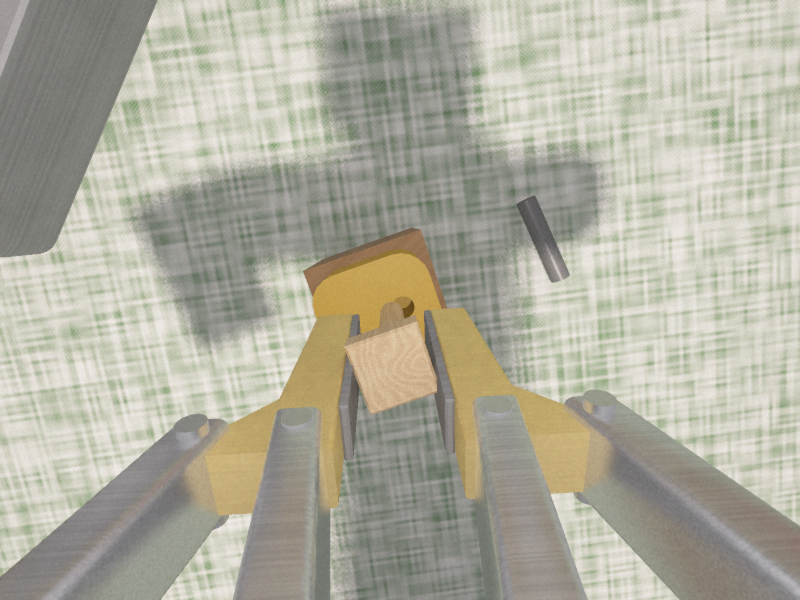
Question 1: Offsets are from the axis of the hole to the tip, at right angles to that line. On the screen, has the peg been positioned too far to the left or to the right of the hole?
It has been positioned too far to the left.
